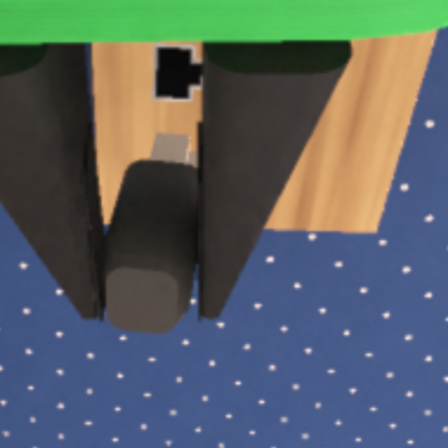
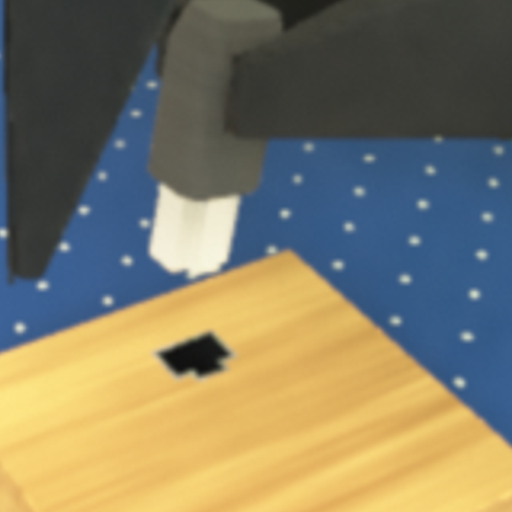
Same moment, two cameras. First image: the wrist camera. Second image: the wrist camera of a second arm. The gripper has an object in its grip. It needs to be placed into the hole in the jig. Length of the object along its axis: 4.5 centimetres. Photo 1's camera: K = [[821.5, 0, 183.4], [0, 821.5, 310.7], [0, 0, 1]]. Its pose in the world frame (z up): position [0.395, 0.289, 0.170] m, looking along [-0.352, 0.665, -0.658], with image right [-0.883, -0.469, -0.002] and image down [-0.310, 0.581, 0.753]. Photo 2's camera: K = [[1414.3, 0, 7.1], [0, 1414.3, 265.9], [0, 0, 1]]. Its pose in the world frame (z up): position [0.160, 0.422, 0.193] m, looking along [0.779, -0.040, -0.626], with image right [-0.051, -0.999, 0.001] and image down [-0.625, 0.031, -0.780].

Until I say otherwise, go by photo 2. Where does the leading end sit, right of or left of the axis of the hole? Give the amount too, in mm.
3 mm left
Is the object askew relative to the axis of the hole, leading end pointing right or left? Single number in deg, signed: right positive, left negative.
-4
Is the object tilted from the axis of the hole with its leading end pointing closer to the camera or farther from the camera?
closer
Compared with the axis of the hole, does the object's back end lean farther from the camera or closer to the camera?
farther
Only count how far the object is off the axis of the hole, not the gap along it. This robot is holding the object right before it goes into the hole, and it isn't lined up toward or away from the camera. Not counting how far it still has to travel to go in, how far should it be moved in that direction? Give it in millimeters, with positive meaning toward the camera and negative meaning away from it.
-2 mm
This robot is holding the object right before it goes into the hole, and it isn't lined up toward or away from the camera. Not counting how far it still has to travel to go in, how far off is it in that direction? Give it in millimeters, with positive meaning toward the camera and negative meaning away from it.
+2 mm
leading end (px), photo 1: (172, 159)
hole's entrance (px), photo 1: (173, 73)
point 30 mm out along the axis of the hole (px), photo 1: (171, 162)
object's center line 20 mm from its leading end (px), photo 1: (160, 214)
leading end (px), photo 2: (187, 258)
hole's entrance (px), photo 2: (194, 354)
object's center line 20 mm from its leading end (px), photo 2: (207, 153)
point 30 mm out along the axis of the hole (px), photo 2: (208, 224)
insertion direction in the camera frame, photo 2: [0.00, 0.78, 0.63]
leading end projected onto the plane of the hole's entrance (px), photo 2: (177, 361)
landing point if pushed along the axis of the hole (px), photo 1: (173, 89)
